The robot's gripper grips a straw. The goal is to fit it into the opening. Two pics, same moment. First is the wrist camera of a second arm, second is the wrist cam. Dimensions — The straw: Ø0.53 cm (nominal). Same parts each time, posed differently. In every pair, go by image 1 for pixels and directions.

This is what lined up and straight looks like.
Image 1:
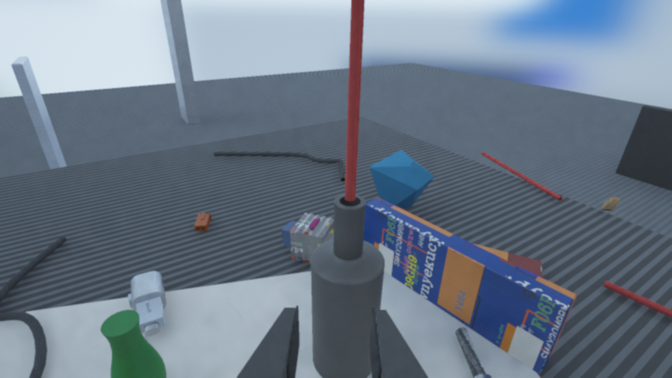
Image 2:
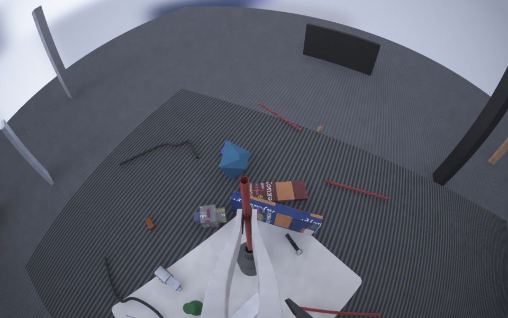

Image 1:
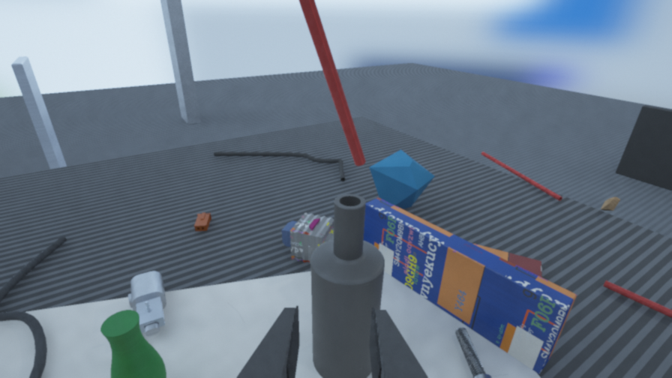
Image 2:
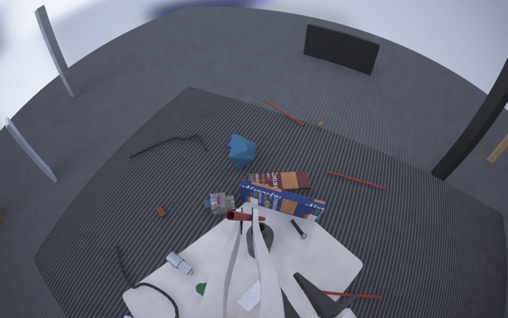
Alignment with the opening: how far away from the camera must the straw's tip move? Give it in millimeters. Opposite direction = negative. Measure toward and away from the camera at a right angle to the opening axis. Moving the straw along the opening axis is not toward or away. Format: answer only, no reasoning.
-2
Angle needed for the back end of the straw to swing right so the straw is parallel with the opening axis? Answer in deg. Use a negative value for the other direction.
17
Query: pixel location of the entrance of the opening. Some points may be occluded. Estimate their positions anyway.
(350, 201)
